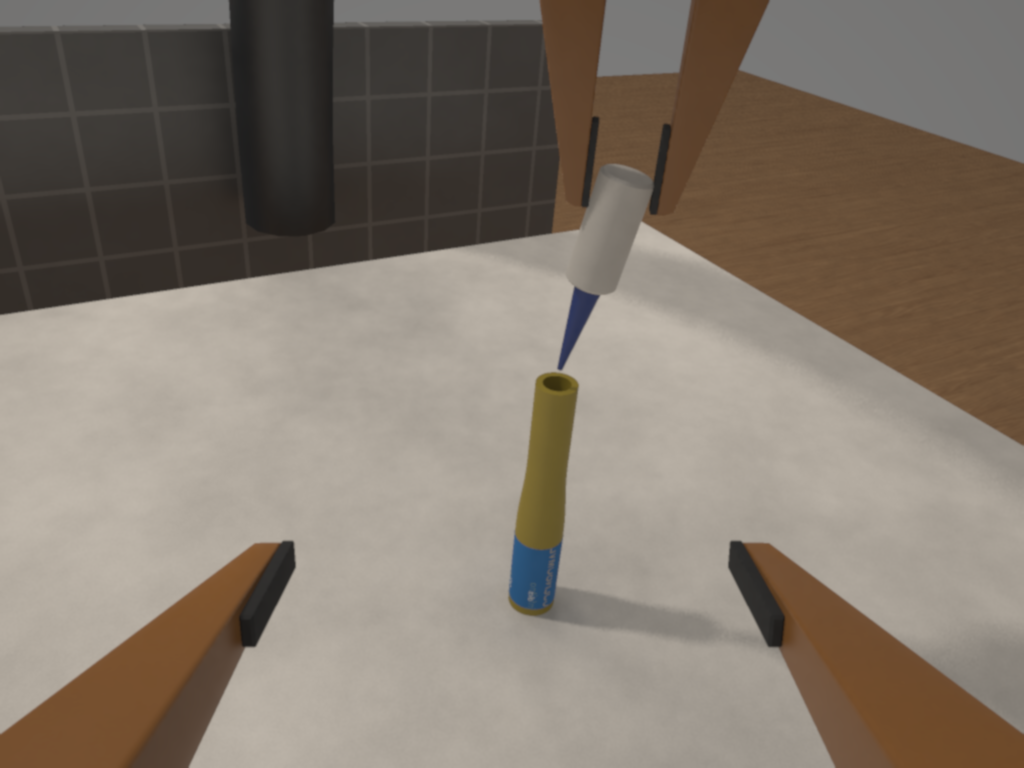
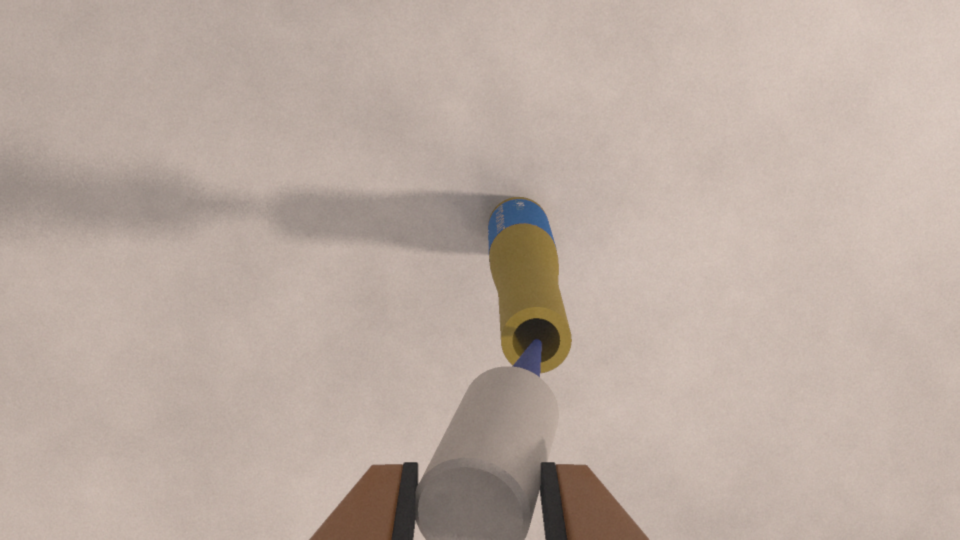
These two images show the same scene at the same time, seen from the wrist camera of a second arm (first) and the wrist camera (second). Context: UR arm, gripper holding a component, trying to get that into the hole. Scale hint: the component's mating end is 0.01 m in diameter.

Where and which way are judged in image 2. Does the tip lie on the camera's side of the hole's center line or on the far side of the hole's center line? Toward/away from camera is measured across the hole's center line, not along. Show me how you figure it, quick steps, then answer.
Image 2: tip at (536, 343), hole at (536, 340)
Image 1: tip at (559, 369), hole at (557, 383)
Let g be the gap along the axis, d the offset away from image 2's camera, and s the offset to the right in image 2
s ≈ 0.0 mm
In image 2 it looks 0.7 mm out along the axis: 0.34 g + 0.94 d = 0.7
In image 1 it looks 5.2 mm out along the axis: 0.85 g + 0.51 d - 0.09 s = 5.2
Solving: g = 7.2 mm, d = -1.9 mm
So: Camera's side
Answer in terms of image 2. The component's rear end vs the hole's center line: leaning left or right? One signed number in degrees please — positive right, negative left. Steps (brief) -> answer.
Tip at (536, 343)
50 mm back along its center line: (497, 445)
If it were straight, that would be at (552, 445)
The difference has a component of 54.9 px left
At about 5.91 px/mm, that's 54.9 / 5.91 = 9.3 mm
Its rear end leans asin(9.3 / 50) = 11° that way, so its tip points right
So: -11
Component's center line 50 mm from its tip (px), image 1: (604, 242)
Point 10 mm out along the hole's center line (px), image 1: (560, 359)
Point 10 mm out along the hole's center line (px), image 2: (538, 356)
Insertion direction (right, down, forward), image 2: [0.00, -0.28, 0.96]
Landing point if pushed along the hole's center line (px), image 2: (535, 332)
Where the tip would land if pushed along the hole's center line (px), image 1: (557, 386)
